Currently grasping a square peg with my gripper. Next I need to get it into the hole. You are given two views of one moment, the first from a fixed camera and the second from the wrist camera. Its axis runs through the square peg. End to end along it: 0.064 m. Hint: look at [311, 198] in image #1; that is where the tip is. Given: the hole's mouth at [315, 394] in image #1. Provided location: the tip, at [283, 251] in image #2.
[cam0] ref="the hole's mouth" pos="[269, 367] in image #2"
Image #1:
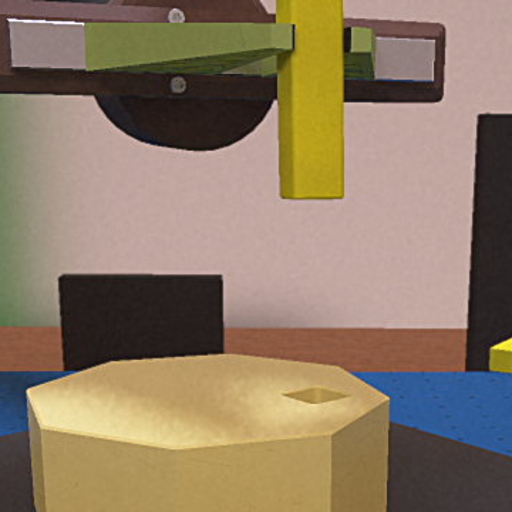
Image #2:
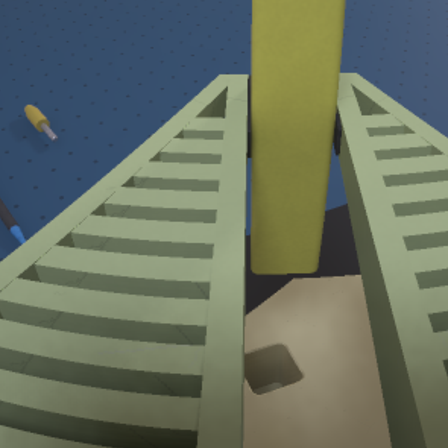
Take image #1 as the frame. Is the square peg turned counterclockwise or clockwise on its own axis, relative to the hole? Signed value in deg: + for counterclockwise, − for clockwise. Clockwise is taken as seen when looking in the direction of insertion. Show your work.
Across its tip, its midline runs from [288, 199] to [334, 198]
Matched to the hole, that would run from [293, 199] to [329, 198]
So it's rolled about 23° clockwise
So: -23
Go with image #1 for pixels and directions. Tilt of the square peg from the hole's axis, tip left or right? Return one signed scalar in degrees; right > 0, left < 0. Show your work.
Tip at [311, 198]
30 mm back along its center line: [309, 73]
If it were straight, that would be at [312, 72]
The difference has a component of 2.5 px left
At about 4.12 px/mm, that's 2.5 / 4.12 = 0.6 mm
Its top leans asin(0.6 / 30) = 1° that way, so its tip points right
So: 1
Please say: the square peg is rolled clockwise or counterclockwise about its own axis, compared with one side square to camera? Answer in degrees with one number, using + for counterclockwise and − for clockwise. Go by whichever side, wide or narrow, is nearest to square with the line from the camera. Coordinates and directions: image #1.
19
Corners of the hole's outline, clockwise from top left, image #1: [278, 393], [317, 385], [353, 395], [314, 404]
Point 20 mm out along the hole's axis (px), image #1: [316, 320]
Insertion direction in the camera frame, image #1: [-0.02, 0.96, 0.28]
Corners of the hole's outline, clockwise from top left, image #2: [234, 356], [282, 341], [305, 378], [255, 395]
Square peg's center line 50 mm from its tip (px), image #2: [293, 52]
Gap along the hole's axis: 51.0 mm
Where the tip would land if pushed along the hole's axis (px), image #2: [276, 364]
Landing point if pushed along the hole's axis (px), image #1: [310, 395]
